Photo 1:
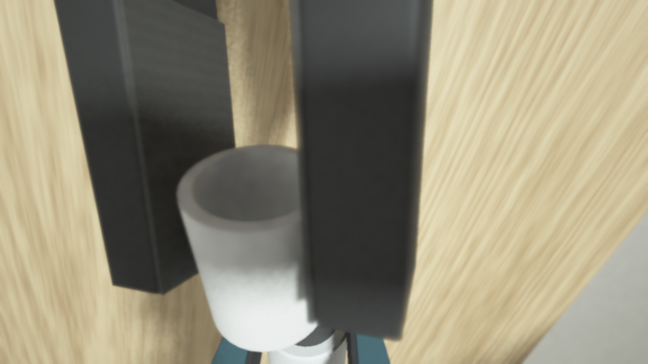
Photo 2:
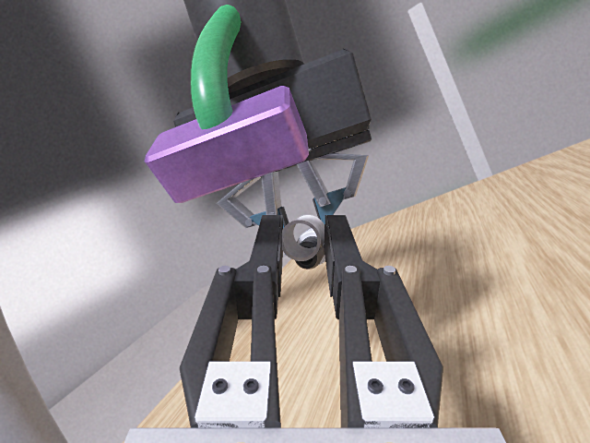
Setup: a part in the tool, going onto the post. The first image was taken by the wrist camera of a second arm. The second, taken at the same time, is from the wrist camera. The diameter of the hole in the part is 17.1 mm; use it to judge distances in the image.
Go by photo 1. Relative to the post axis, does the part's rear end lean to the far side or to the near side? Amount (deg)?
0°
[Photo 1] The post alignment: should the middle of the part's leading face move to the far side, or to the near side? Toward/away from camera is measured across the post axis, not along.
Far side
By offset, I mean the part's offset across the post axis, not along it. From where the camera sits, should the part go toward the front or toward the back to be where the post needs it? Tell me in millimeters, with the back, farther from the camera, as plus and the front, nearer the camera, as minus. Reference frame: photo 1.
+12 mm
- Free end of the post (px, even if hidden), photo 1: (306, 244)
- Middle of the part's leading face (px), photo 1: (271, 295)
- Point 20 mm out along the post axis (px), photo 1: (305, 165)
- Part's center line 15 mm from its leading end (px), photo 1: (264, 235)
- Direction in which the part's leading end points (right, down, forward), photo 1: [-0.03, 0.82, 0.57]
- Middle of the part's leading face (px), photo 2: (308, 233)
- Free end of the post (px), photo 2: (305, 257)
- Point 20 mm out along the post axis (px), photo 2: (299, 266)
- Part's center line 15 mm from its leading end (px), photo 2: (303, 237)
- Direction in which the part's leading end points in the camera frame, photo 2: [0.20, -0.11, 0.97]
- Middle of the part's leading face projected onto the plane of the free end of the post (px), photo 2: (308, 233)
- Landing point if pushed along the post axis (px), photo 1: (271, 296)
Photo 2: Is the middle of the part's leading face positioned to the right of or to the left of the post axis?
Right
